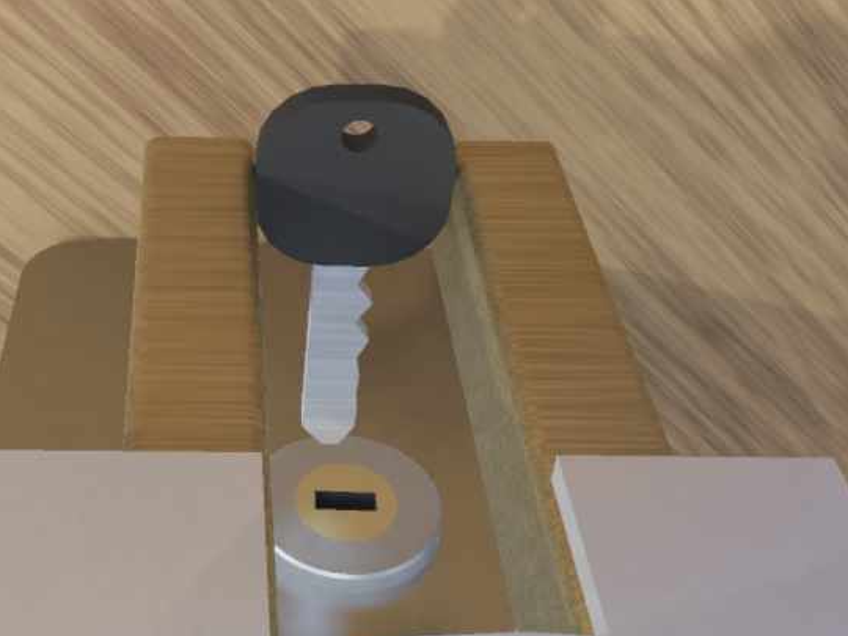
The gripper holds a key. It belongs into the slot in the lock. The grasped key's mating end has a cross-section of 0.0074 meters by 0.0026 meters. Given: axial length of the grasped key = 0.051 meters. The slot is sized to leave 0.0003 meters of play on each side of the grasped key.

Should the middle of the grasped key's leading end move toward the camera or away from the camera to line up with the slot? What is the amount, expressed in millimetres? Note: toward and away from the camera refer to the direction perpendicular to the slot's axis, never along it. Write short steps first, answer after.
Tip at (328, 436), slot at (345, 501)
Gap along the axis ≈ 7.4 mm
Pushed straight in, it lands at (325, 476)
Its miss has a component of 21.8 px away from the camera
Scale that way ≈ 5.59 px/mm
Offset = 21.8 / 5.59 = 3.9 mm
So: Toward, 3.9 mm
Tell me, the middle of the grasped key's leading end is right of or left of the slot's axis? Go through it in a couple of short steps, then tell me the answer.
Tip at (328, 436), slot at (345, 501)
Gap along the axis ≈ 7.4 mm
Pushed straight in, it lands at (325, 476)
Its miss has a component of 22.9 px left
Scale that way ≈ 7.68 px/mm
Offset = 22.9 / 7.68 = 3.0 mm
So: Left
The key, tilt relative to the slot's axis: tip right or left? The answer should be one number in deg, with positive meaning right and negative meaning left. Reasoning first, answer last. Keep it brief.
Tip at (328, 436)
50 mm back along its center line: (360, 99)
If it were straight, that would be at (360, 99)
The difference has a component of 0.0 px right
At about 9.4 px/mm, that's 0.0 / 9.4 = 0.0 mm
Its tail end leans asin(0.0 / 50) = 0° that way
So: 0
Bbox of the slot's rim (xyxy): [314, 490, 377, 511]
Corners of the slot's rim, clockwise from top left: (314, 490), (375, 492), (377, 511), (315, 509)
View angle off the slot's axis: 43 degrees
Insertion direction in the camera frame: [-0.02, 0.80, 0.60]
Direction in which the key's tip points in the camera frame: [-0.02, 0.80, 0.60]
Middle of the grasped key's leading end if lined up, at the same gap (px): (350, 460)
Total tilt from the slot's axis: 0 degrees
